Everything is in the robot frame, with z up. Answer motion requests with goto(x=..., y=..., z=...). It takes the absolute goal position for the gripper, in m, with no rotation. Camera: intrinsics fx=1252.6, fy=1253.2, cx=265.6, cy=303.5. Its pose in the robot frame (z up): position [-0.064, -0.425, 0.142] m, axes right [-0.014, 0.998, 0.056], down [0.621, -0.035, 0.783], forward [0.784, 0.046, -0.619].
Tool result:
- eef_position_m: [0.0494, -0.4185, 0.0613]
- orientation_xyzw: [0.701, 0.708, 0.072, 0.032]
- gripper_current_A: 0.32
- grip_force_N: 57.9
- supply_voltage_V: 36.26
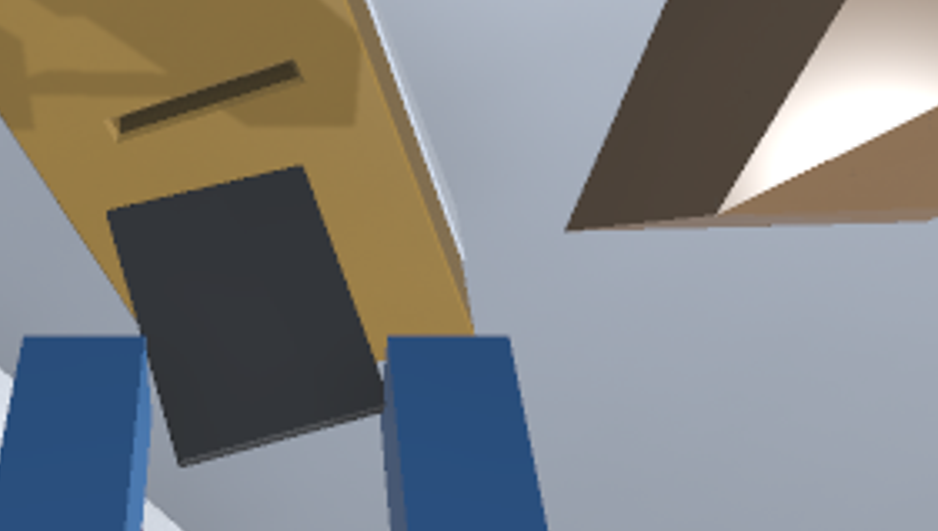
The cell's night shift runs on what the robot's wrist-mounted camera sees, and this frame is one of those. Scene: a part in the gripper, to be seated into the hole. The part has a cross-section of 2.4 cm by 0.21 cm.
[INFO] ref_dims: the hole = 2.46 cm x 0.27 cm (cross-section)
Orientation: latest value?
[0.701, 0.708, 0.072, 0.032]

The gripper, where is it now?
[0.0494, -0.4185, 0.0613]

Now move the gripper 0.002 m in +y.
goto(x=0.0494, y=-0.4165, z=0.0613)
